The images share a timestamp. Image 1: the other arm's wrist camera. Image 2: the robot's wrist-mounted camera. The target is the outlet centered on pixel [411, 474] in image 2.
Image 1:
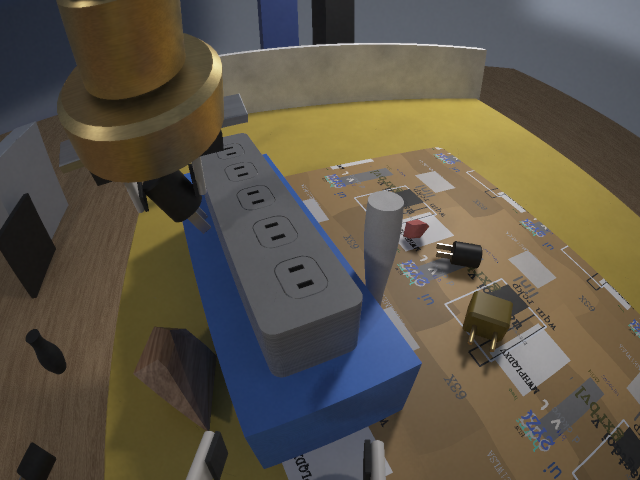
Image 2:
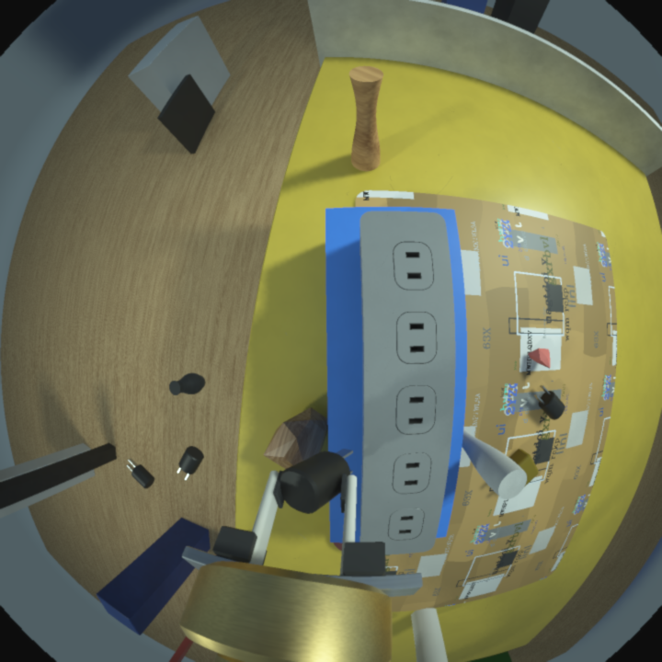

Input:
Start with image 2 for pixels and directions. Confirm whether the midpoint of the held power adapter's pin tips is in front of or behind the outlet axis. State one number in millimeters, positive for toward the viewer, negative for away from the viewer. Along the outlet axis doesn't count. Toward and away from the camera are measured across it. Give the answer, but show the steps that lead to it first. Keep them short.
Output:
Image 2: tip at [348, 460], outlet at [411, 474]
Image 1: tip at [205, 224], outlet at [274, 231]
Let g be the gap along the axis, d the offset away from image 2's camera, and s the offset to the right in image 2
s ≈ -35.5 mm
In image 2 it looks -20.3 mm out along the axis: 0.52 g + 0.84 d + 0.17 s = -20.3
In image 1 it looks 8.8 mm out along the axis: 0.79 g - 0.56 d + 0.26 s = 8.8
Solving: g = 7.5 mm, d = -21.6 mm
Answer: 21.6
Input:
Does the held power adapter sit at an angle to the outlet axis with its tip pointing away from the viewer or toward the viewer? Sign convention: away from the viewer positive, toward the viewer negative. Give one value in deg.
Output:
8
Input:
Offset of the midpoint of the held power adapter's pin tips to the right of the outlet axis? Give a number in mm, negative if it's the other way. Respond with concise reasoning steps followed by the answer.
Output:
Tip at [348, 460], outlet at [411, 474]
Gap along the axis ≈ 7.7 mm
Pushed straight in, it lands at [348, 455]
Its miss has a component of 59.3 px to the left
Scale that way ≈ 1.67 px/mm
Offset = 59.3 / 1.67 = 35.5 mm
Answer: -35.5
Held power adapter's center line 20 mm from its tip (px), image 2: [328, 473]
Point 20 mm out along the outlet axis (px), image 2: [418, 490]
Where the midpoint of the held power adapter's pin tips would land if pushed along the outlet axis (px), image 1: [208, 234]
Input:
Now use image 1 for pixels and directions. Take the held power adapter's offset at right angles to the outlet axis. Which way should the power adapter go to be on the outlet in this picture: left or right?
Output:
right
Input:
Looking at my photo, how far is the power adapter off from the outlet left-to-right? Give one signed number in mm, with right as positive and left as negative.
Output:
-40.6 mm
